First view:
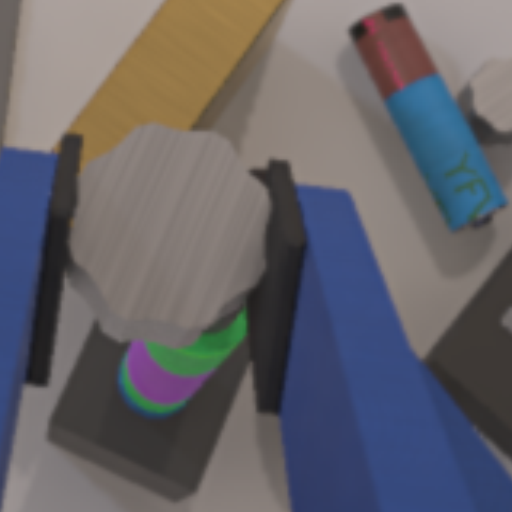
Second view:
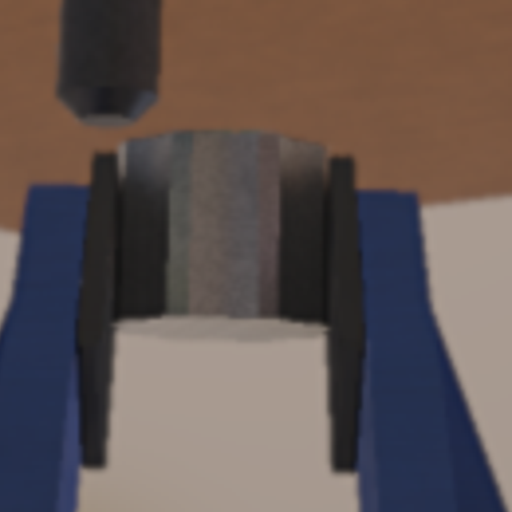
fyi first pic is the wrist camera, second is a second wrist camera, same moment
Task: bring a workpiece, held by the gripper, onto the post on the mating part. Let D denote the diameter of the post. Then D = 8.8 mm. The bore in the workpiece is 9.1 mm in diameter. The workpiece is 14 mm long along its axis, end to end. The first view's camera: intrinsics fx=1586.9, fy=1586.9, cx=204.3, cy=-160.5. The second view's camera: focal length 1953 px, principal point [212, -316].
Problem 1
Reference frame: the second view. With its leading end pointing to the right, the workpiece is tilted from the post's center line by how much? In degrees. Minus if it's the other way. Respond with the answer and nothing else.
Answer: 0
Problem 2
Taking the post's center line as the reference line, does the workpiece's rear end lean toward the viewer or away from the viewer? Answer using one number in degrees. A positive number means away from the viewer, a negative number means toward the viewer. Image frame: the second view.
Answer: 0
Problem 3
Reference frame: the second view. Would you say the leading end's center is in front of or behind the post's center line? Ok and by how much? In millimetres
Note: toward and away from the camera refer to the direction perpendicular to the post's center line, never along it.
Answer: in front, 6 mm
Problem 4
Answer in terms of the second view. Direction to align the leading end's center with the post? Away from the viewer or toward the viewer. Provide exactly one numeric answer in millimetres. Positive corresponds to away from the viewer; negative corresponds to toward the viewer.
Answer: 6
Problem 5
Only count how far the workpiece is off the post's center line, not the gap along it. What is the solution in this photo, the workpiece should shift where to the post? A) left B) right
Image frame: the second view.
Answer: A
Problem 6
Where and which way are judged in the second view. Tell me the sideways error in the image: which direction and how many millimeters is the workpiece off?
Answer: Right, 10 mm
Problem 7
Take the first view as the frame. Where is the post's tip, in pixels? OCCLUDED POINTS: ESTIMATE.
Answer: [265, 208]
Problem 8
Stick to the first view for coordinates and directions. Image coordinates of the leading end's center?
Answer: [159, 252]
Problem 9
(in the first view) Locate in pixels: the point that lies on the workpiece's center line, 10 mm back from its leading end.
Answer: [167, 231]
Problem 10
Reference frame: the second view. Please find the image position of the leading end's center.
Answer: [223, 150]
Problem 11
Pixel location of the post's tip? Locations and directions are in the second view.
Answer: [106, 121]
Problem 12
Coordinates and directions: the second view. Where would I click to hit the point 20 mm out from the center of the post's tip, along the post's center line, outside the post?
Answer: [96, 374]
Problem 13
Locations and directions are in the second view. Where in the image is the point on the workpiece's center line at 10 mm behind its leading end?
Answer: [221, 279]
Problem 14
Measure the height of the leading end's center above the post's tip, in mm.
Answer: 3 mm
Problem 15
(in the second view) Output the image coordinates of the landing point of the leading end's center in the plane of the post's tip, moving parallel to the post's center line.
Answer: [224, 108]
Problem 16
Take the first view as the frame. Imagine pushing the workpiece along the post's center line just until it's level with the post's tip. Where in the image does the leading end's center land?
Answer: [156, 259]
